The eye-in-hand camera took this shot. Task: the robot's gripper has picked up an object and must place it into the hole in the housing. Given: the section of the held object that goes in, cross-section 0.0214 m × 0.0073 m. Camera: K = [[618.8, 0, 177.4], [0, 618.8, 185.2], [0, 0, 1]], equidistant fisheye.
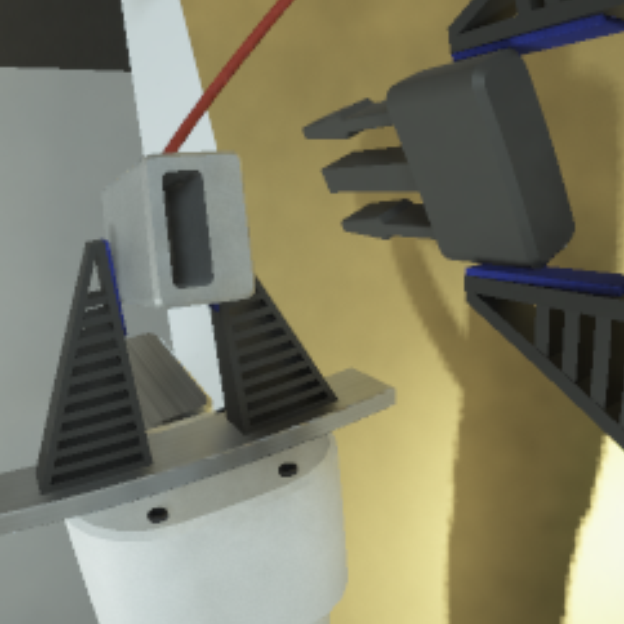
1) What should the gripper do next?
Swing the object's back end 8 degrees up in the image, pivoting on its tip. Roll it 22 degrees clockwise, as seen from its back end. Move the object 2.0 mm down in the image and 20.5 mm closer to the camera. Then push it straight in.
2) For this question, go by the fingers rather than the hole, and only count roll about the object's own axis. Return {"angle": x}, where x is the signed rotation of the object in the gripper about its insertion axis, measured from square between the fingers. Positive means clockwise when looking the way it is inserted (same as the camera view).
{"angle": -22}
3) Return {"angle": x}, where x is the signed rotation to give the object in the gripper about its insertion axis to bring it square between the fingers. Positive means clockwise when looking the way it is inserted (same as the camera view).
{"angle": 22}
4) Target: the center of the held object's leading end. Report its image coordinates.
[339, 171]
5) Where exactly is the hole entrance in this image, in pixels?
[188, 228]
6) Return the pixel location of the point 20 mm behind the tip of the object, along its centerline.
[415, 167]
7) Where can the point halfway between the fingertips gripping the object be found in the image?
[477, 163]
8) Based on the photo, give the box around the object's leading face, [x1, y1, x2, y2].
[301, 111, 375, 232]
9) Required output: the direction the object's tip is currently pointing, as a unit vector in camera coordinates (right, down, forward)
[-0.31, 0.01, 0.95]
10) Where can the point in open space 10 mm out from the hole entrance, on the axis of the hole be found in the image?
[205, 223]
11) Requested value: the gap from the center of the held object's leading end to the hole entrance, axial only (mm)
24.3
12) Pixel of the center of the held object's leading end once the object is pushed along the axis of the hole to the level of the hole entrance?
[276, 191]
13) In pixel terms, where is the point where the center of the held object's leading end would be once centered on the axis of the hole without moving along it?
[237, 215]
